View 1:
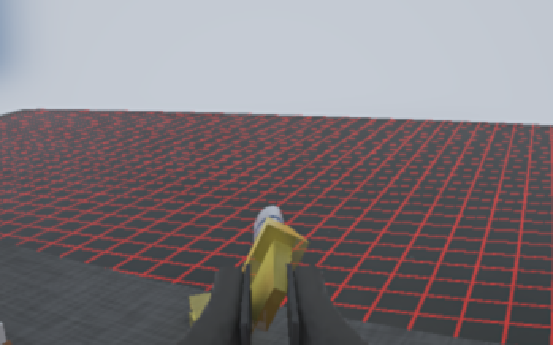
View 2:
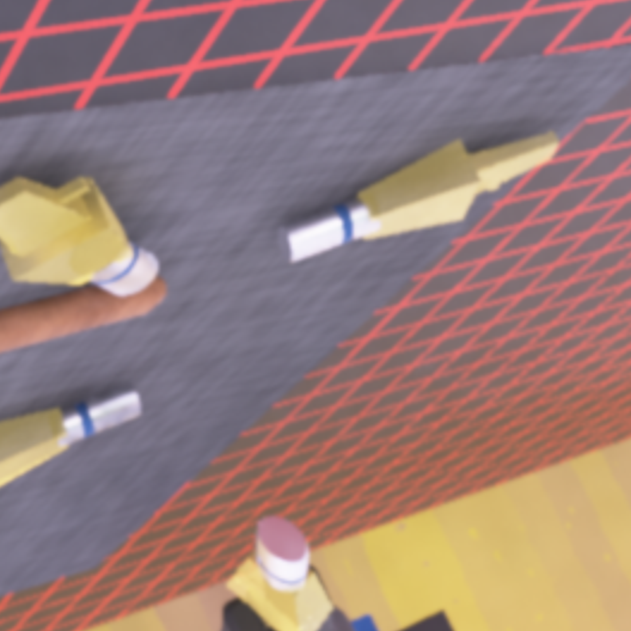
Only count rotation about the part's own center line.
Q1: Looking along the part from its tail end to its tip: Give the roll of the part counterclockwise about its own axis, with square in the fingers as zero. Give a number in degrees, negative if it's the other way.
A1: -27

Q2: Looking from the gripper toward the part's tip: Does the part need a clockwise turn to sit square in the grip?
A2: no

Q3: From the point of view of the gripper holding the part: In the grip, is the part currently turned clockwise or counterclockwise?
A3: clockwise
